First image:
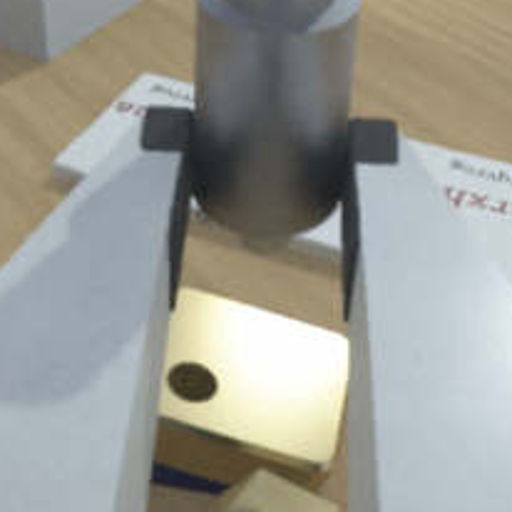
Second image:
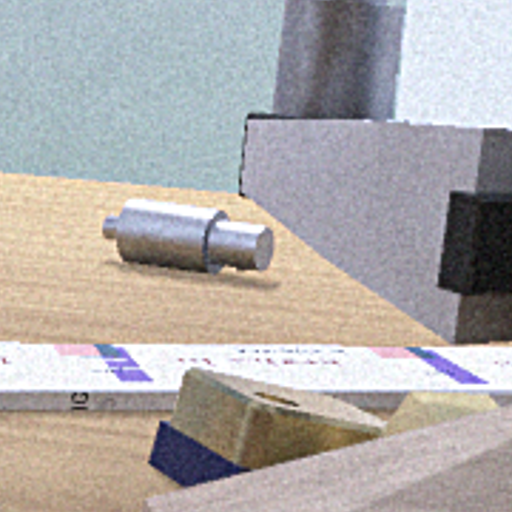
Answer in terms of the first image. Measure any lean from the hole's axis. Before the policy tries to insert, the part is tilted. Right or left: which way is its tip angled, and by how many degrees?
Right, 12 degrees
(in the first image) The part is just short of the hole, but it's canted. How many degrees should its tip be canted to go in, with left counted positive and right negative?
+12°
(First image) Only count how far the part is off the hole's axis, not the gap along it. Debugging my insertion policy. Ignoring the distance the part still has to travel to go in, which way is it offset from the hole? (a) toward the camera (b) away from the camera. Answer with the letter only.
b
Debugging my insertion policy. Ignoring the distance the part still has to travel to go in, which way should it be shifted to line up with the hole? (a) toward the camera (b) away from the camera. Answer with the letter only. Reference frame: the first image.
a
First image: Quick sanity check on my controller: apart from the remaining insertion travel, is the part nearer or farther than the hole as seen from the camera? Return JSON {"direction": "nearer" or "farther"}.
{"direction": "farther"}
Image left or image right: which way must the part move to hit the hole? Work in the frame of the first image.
Image left
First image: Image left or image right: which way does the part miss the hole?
Image right
